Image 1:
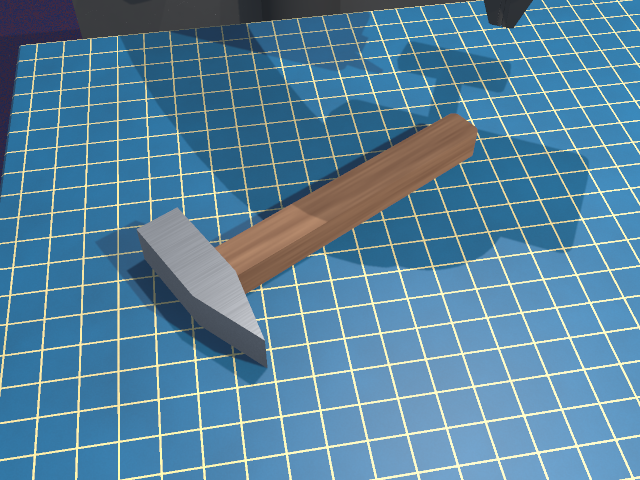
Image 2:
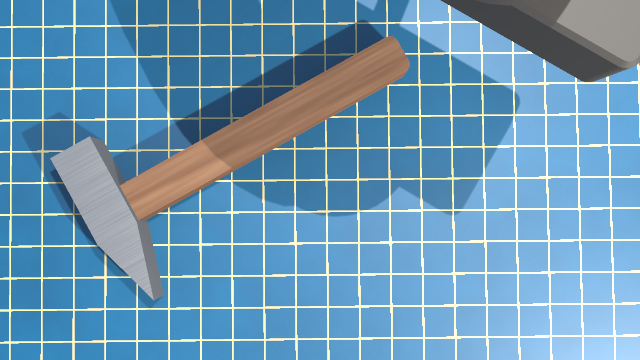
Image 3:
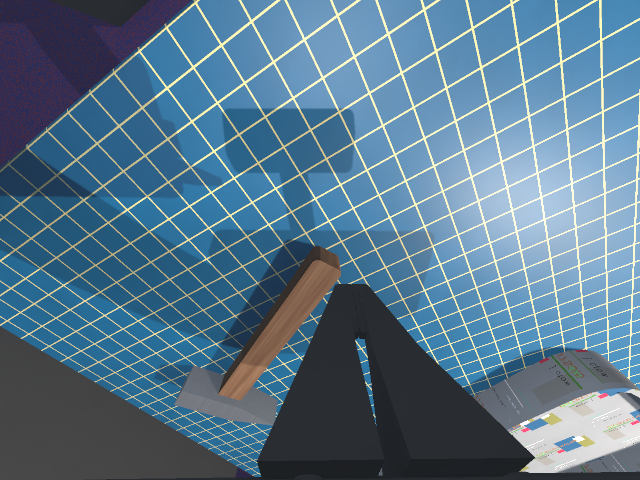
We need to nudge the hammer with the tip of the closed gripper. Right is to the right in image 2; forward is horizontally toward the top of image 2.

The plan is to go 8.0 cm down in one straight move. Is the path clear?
No.
